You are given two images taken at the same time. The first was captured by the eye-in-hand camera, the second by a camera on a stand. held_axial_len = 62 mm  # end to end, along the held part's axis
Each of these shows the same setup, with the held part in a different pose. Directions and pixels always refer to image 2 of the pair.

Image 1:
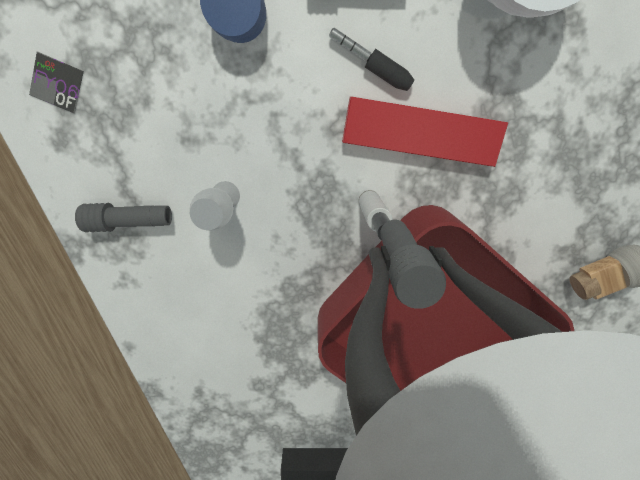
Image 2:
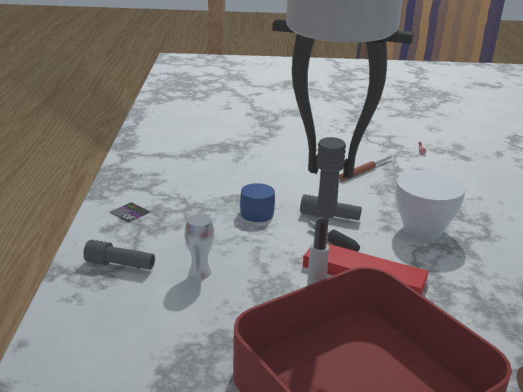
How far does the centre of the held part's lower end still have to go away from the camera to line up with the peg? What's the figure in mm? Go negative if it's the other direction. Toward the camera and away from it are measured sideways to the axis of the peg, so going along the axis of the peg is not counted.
-2
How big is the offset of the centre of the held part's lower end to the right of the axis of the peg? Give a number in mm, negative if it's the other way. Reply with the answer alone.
+3
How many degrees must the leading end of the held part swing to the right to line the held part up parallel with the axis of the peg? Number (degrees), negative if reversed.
-1
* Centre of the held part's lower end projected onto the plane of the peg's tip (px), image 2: [326, 219]

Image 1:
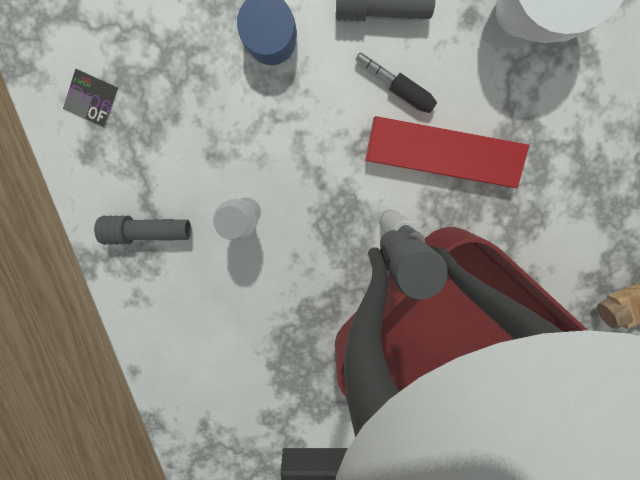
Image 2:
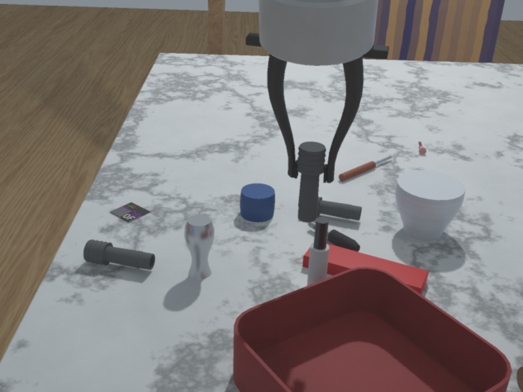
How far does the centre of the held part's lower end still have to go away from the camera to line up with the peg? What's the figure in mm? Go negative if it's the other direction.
-1
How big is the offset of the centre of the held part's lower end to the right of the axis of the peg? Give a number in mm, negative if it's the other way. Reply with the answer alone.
-12
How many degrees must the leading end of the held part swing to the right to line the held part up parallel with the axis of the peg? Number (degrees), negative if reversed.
0
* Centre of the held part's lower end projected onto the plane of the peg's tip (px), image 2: [306, 218]

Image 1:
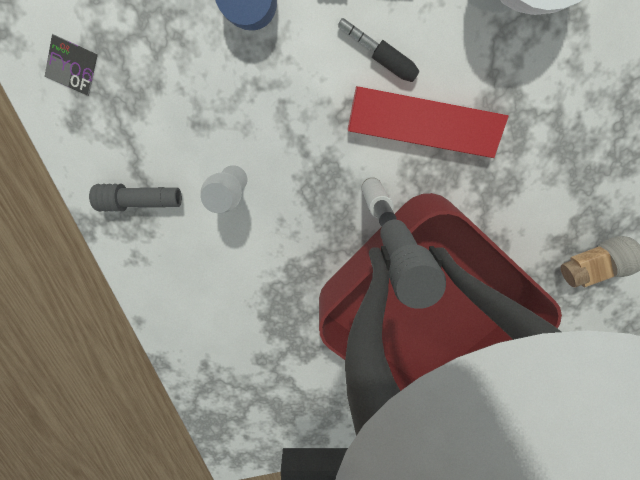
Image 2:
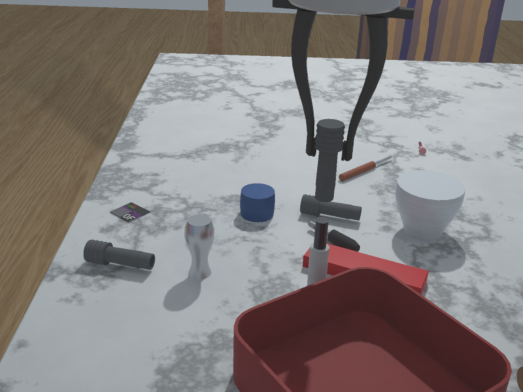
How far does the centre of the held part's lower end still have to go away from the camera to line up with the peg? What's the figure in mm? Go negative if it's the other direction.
0
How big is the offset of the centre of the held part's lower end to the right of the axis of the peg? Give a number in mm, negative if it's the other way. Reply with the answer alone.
0
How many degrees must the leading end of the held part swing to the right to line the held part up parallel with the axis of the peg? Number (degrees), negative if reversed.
0
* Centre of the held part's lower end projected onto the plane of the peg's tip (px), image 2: [322, 220]

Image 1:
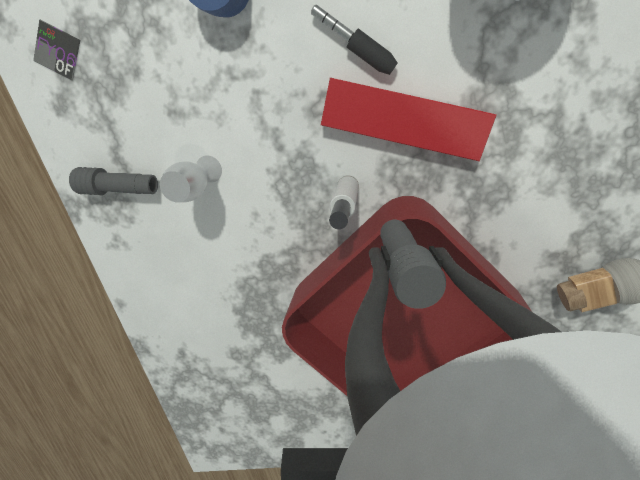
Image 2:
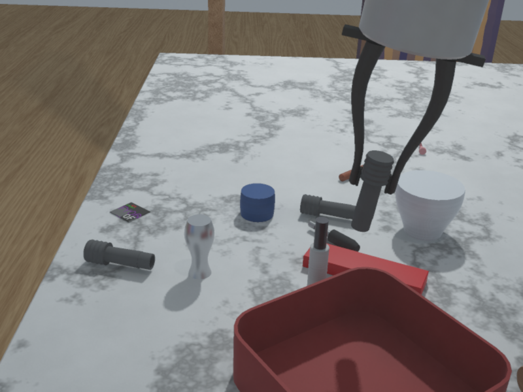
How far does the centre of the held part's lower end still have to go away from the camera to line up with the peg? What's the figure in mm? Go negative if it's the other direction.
+7
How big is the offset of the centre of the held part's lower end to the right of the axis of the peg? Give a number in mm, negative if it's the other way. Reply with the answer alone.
+30
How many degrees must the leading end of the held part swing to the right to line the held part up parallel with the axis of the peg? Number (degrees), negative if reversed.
+8
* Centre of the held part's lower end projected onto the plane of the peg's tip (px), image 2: [359, 228]

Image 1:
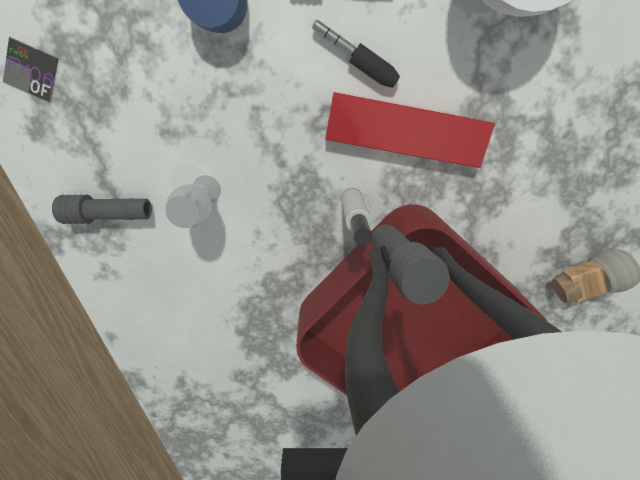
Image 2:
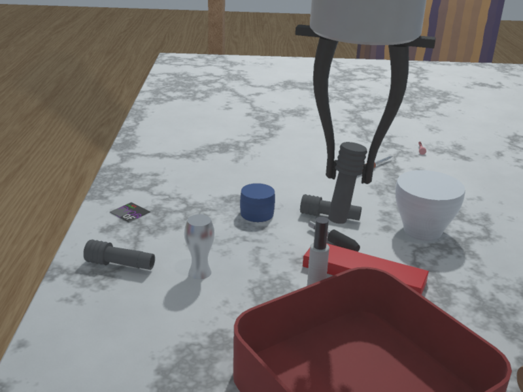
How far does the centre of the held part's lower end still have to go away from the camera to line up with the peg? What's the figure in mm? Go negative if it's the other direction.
+1
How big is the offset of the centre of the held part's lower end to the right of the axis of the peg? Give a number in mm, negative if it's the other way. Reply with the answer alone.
+12
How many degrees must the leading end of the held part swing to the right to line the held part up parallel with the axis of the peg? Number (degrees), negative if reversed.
+6
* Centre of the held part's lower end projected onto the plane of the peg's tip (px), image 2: [336, 222]

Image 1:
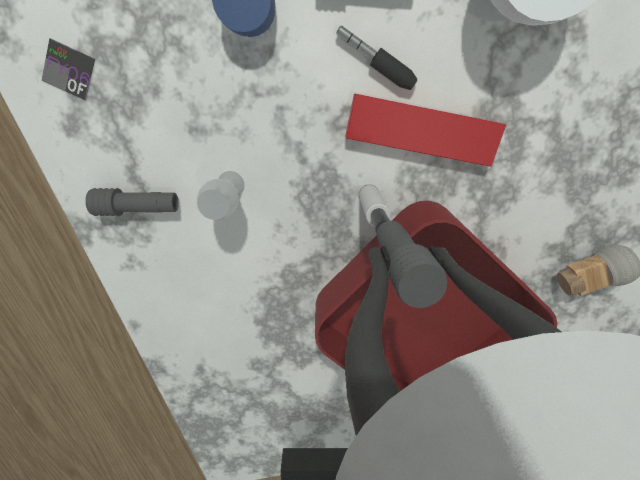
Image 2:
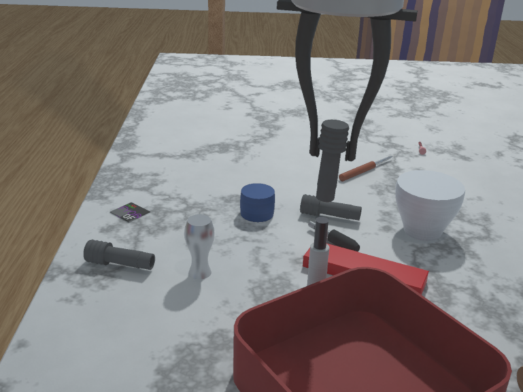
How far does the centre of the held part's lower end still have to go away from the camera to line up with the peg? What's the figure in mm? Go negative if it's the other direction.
-4
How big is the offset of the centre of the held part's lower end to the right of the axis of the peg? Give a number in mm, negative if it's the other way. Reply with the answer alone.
+1
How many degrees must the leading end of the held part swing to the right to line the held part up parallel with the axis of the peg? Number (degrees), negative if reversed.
+3
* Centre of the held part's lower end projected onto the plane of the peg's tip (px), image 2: [323, 217]
